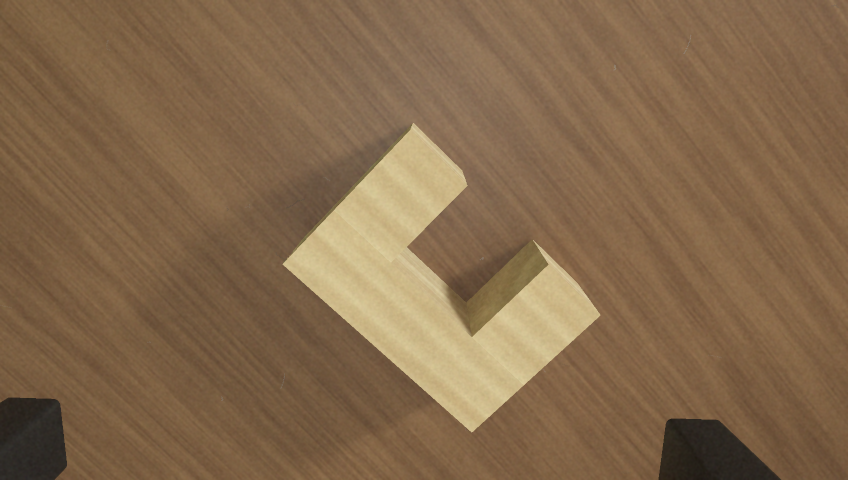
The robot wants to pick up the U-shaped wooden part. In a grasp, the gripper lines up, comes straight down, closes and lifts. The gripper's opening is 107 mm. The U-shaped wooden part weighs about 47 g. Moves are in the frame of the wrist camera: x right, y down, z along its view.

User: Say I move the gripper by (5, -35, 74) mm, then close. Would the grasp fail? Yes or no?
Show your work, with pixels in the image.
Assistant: Open fingertips: (221, 238) and (587, 249)
Their height above the table: 13 mm
Way in: clear.
The fingers overlap it by 16 mm from their tips.
Width at the pads: 73 mm
Once gripped, the pads press on it about 20° from head-on.
Weight: about 47 g
Center of mass: (433, 282), 16 mm horizontally from the middle of where it's gripped
The pads can hold that.
Answer: No

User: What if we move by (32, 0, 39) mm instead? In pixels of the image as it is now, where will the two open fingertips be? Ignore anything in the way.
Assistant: (289, 386) and (737, 400)

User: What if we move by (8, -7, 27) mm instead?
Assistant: (165, 367) and (651, 382)

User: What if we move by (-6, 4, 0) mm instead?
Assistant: (28, 458) and (626, 477)

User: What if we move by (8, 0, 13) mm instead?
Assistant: (138, 415) and (676, 432)

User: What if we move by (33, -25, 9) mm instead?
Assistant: (261, 293) and (814, 311)
